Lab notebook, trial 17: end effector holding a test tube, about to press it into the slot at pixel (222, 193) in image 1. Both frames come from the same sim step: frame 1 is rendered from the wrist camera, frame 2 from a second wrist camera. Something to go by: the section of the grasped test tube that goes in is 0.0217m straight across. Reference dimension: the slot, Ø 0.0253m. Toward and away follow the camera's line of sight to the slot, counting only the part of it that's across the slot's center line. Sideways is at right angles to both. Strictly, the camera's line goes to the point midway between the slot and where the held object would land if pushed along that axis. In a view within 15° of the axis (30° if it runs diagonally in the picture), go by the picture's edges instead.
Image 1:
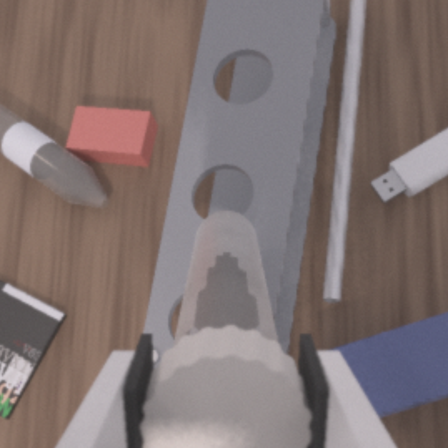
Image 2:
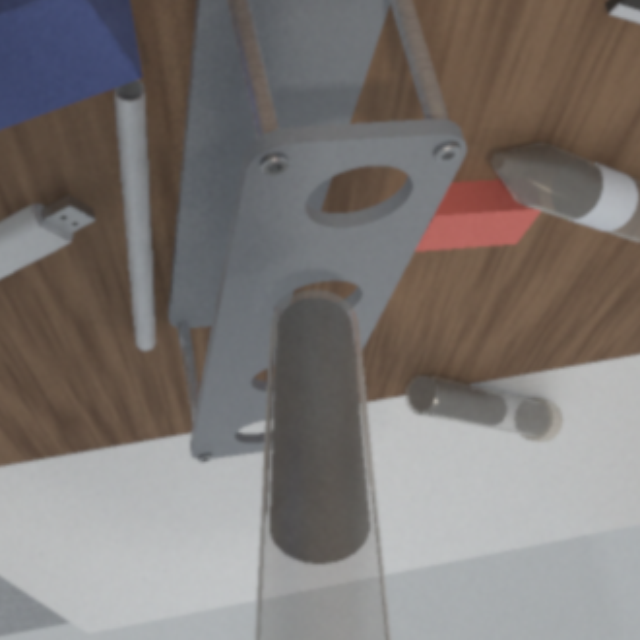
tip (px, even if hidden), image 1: [226, 240]
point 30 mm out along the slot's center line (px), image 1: [205, 156]
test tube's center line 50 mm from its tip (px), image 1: [226, 282]
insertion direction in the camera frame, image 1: [0.19, 0.20, 0.96]
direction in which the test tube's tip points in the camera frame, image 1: [0.00, -0.39, 0.92]
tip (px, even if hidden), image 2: [314, 327]
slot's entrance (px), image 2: [318, 302]
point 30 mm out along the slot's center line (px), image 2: [340, 402]
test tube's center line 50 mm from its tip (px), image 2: [317, 454]
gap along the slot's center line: 19.3 mm
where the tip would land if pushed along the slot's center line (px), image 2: [299, 258]
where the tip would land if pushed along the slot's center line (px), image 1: [235, 258]
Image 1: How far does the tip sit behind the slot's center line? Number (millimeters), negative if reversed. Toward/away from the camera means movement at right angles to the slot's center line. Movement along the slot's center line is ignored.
-27.3
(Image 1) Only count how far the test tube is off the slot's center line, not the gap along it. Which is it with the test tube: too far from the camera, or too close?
Too close to the camera, 27.3 mm.
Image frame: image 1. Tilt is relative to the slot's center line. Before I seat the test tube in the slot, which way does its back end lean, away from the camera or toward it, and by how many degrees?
Toward the camera, by 36 degrees.
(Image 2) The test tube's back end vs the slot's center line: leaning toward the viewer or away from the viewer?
toward
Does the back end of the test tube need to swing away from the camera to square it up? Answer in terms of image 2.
Yes
